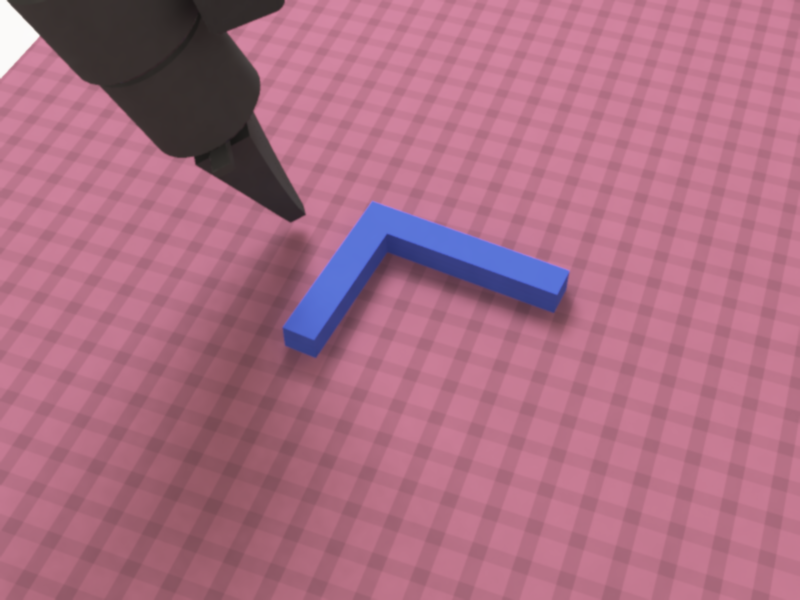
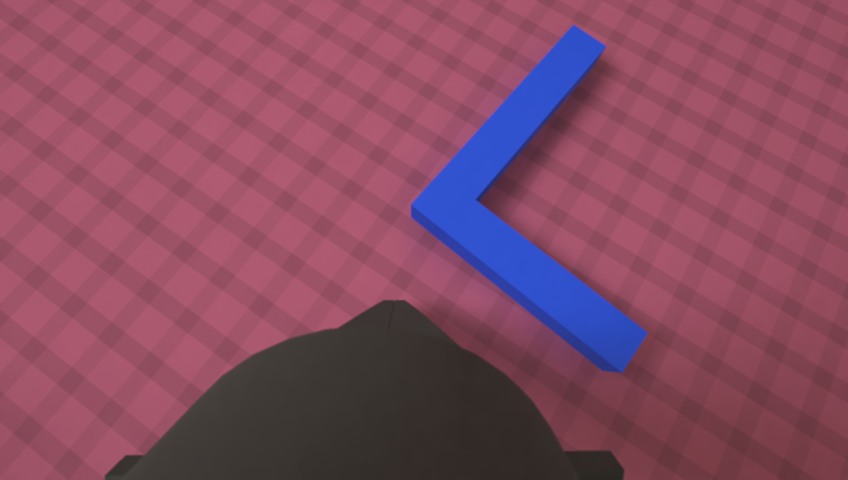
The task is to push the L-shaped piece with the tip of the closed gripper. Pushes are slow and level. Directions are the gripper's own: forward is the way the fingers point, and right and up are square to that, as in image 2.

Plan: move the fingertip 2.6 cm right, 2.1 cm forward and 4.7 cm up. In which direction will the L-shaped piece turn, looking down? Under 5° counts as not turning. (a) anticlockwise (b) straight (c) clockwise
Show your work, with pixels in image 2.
The push goes from (394, 311) to (455, 196).
In image 2, it goes mostly up.
The center of mass is at (521, 189).
The push's line passes left of the center of mass.
Pushing up, left of the center of mass, turns it clockwise.
Answer: c
